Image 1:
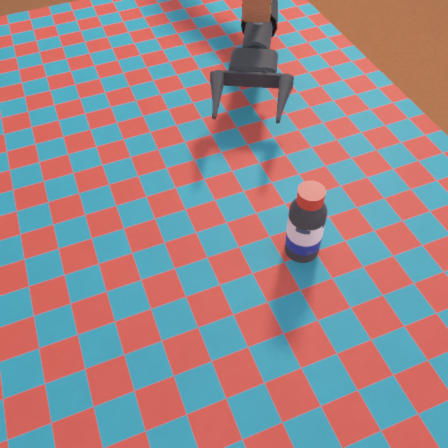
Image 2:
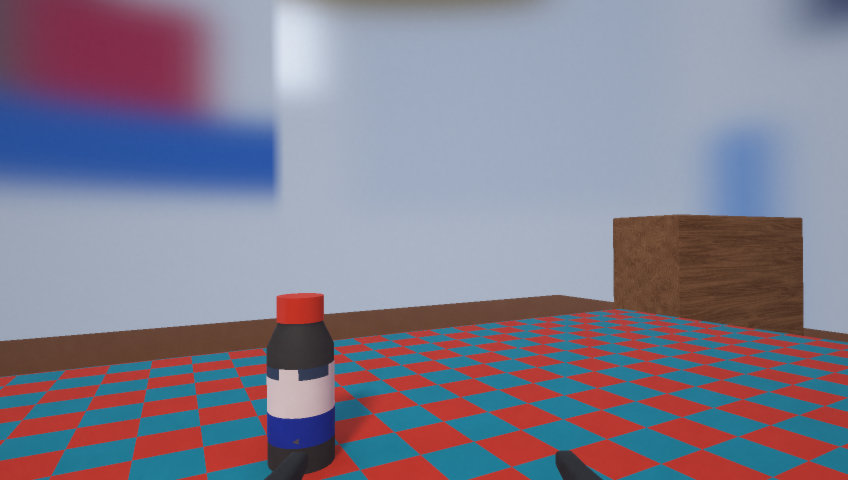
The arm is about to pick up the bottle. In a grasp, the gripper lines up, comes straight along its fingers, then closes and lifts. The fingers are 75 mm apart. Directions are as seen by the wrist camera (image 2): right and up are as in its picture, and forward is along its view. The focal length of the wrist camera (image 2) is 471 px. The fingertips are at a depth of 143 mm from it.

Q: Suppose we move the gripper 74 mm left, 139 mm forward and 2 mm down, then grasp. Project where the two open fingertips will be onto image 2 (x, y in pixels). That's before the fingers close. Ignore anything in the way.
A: (242, 354) and (367, 353)

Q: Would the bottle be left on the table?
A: No
